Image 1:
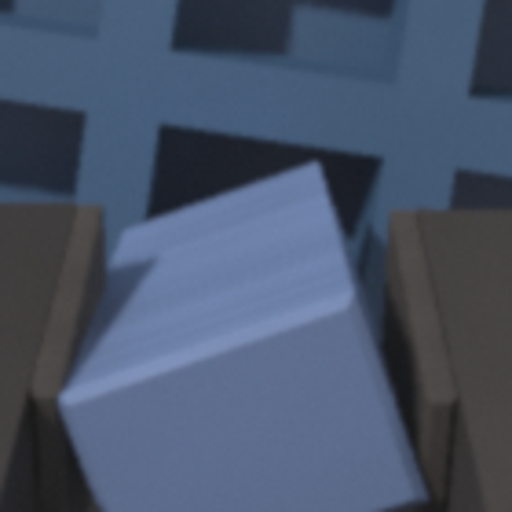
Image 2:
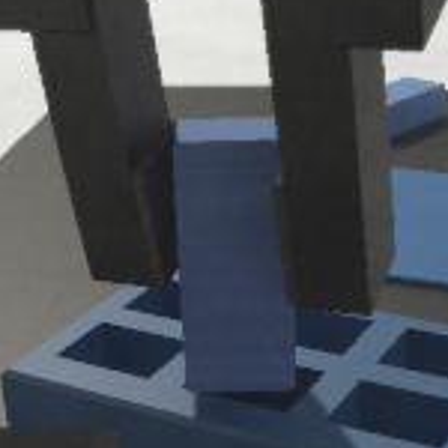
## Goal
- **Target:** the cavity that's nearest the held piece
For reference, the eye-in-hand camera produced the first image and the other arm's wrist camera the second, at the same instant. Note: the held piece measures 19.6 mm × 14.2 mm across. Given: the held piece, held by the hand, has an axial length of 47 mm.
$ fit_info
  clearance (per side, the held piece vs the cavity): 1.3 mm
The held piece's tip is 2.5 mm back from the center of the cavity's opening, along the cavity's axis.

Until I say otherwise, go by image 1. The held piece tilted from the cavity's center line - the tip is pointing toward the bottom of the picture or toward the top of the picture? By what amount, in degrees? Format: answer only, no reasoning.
0 degrees
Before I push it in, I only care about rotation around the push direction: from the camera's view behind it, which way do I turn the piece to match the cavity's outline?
Clockwise
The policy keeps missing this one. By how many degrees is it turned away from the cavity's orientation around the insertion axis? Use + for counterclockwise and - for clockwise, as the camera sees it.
28°
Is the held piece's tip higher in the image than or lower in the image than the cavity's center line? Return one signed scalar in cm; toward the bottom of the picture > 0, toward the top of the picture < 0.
0.32
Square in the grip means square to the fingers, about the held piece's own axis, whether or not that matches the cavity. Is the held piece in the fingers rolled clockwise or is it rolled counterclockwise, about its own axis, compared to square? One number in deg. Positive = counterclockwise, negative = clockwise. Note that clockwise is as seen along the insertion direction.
21
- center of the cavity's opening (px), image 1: (258, 224)
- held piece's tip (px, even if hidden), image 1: (245, 262)
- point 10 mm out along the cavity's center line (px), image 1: (259, 248)
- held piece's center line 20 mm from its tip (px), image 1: (244, 323)
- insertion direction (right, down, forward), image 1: [0.00, -0.12, 0.99]
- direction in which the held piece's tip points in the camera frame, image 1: [0.00, -0.12, 0.99]
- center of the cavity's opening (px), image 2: (254, 379)
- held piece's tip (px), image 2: (241, 374)
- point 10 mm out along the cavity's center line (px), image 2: (252, 331)
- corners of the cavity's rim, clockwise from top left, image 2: (180, 387), (224, 348), (326, 371), (287, 413)
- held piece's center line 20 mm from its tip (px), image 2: (237, 275)
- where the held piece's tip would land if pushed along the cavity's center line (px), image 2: (241, 386)
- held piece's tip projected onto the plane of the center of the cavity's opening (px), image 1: (246, 256)
